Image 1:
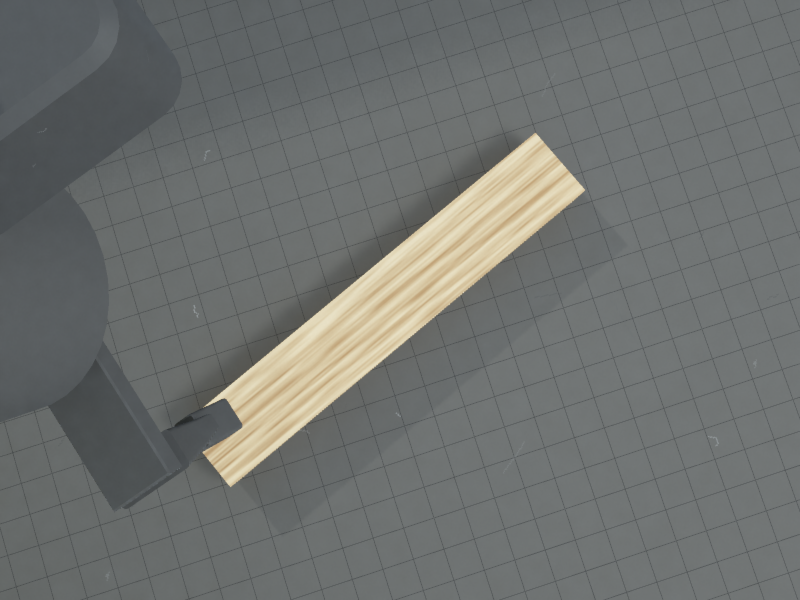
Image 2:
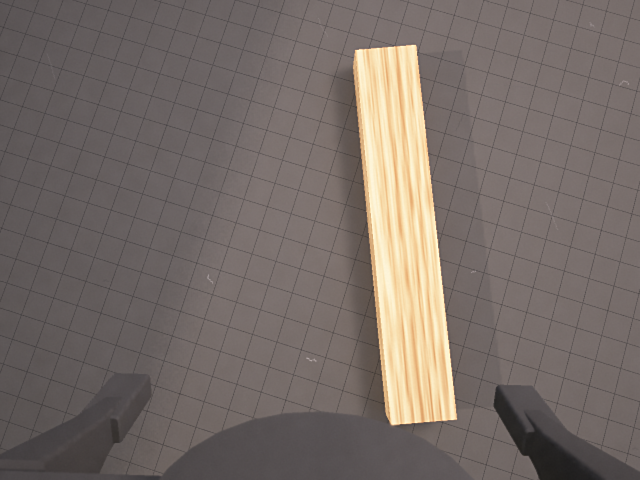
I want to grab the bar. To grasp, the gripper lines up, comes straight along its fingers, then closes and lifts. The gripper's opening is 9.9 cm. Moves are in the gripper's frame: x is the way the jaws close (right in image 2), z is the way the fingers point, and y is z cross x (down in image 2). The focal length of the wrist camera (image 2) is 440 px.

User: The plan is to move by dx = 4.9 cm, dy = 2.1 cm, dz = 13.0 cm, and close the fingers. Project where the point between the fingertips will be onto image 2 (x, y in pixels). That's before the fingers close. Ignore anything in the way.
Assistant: (408, 295)

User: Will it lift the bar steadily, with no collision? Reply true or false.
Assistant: true

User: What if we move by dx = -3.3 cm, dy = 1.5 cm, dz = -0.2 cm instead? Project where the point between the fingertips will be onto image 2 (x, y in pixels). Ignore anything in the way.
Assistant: (210, 437)

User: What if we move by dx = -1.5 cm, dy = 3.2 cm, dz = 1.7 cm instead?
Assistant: (276, 443)

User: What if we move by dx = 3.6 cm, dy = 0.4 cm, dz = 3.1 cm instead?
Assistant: (422, 353)

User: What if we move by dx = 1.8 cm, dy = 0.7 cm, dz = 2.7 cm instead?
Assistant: (373, 365)

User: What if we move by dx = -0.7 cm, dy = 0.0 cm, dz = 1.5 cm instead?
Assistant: (300, 363)

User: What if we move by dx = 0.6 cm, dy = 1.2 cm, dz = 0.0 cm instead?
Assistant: (342, 428)

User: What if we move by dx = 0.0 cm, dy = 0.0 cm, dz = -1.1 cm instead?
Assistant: (321, 413)
